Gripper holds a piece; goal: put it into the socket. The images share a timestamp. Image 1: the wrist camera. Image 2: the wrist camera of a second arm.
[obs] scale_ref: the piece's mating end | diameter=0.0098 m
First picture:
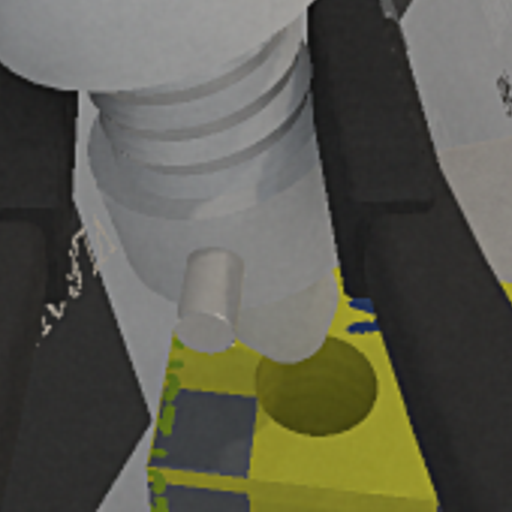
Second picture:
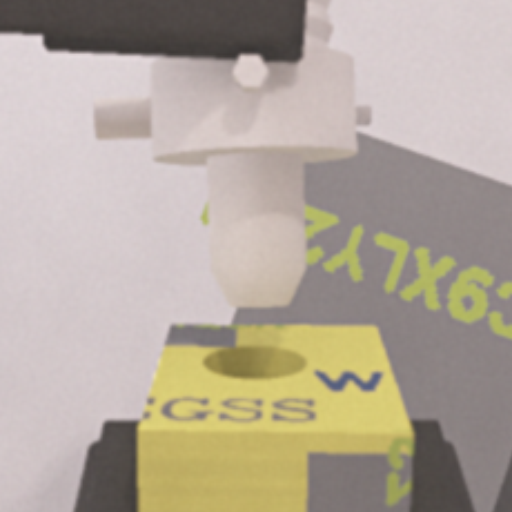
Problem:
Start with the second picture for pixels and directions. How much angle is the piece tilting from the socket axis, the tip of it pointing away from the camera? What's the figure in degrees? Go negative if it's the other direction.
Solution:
-13
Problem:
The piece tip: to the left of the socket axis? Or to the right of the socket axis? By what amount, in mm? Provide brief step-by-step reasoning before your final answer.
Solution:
Tip at (259, 305), socket at (254, 361)
Gap along the axis ≈ 5.3 mm
Pushed straight in, it lands at (259, 355)
Its miss has a component of 4.1 px to the right
Scale that way ≈ 9.79 px/mm
Offset = 4.1 / 9.79 = 0.4 mm
So: Right, 0.4 mm
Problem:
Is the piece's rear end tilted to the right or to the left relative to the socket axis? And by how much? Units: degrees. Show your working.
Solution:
Tip at (259, 305)
20 mm back along its center line: (253, 110)
If it were straight, that would be at (261, 108)
The difference has a component of 7.9 px to the left
At about 9.99 px/mm, that's 7.9 / 9.99 = 0.8 mm
Its rear end leans asin(0.8 / 20) = 2° that way, so its tip points to the right
So: Left, 2°
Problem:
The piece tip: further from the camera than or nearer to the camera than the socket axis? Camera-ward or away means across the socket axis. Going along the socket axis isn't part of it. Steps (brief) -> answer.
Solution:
The second picture: tip at (259, 305), socket at (254, 361)
The first picture: tip at (292, 333), socket at (315, 383)
Let g be the gap along the axis, d the offset away from the second picture's camera, and s the offset to the right in the second picture
s ≈ 0.4 mm
In the second picture it looks 5.7 mm out along the axis: 0.95 g + 0.32 d = 5.7
In the first picture it looks -2.0 mm across the axis (right is positive): -1.0 d + 0.07 s = -2.0
Solving: g = 5.3 mm, d = 2.0 mm
So: Further
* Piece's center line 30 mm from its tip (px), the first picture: (196, 64)
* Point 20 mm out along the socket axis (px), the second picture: (256, 165)
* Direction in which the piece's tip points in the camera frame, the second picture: [0.03, 1.00, -0.01]
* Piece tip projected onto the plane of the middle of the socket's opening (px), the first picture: (292, 376)
